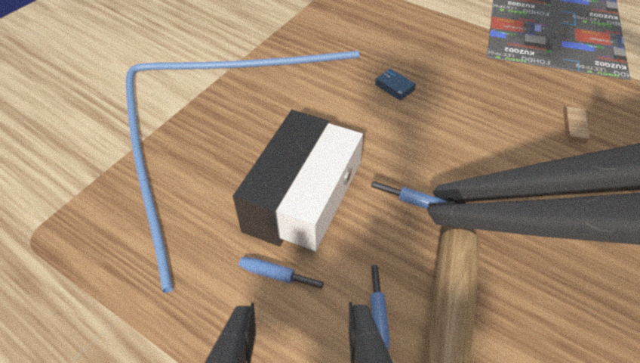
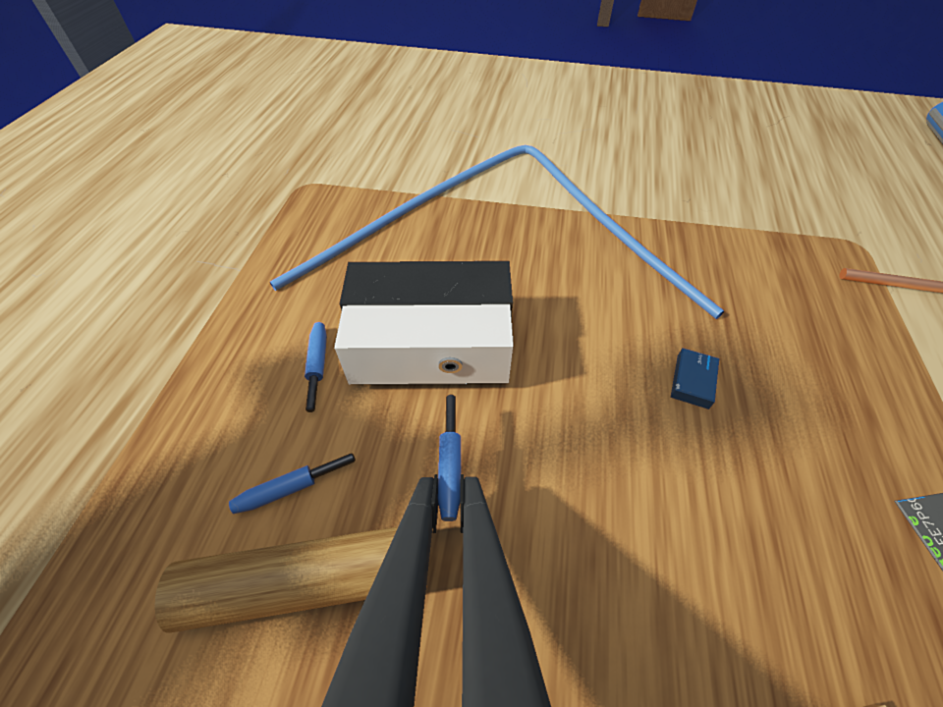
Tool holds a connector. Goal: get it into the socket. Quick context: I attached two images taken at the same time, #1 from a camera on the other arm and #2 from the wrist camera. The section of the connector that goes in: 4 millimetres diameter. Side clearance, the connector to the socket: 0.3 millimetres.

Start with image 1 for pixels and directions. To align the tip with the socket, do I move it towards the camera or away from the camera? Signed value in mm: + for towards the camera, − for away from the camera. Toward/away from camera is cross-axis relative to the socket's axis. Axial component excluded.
0.3
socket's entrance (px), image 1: (348, 177)
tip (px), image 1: (371, 183)
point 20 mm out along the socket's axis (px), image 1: (380, 187)
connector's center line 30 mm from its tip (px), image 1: (421, 200)
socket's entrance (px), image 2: (450, 366)
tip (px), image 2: (451, 396)
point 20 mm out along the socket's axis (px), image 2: (449, 408)
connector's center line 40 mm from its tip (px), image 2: (449, 493)
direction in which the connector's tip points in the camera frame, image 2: [-0.01, -0.81, 0.59]
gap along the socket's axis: 14.4 mm
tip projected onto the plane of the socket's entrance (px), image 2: (451, 366)
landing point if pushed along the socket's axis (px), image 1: (349, 176)

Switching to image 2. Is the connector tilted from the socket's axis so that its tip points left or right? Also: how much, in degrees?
0.0°
